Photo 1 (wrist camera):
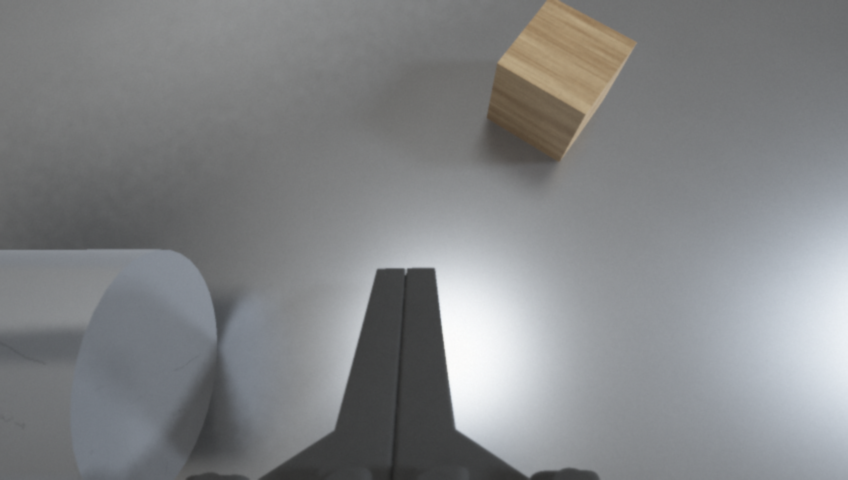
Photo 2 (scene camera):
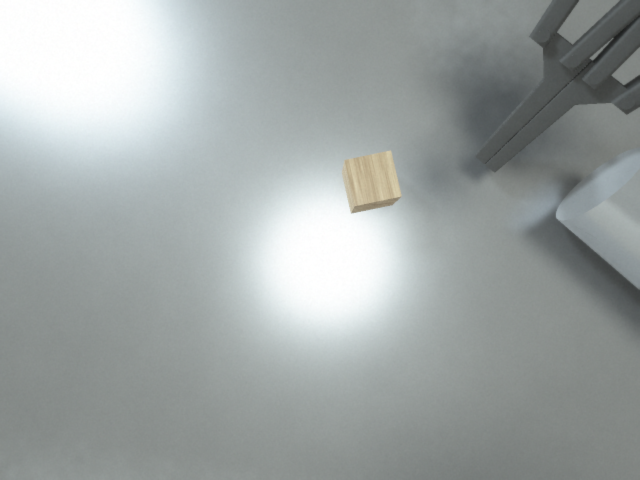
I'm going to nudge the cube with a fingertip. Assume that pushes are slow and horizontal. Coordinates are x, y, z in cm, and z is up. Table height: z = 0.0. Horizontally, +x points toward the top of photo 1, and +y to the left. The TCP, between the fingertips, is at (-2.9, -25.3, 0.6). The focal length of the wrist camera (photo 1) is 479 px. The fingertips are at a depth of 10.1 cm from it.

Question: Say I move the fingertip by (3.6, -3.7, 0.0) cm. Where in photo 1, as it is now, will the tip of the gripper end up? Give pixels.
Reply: (566, 136)

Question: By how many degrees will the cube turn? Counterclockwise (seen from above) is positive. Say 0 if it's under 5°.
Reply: 27

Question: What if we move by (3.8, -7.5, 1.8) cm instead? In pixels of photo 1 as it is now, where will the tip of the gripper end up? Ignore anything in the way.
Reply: (782, 78)
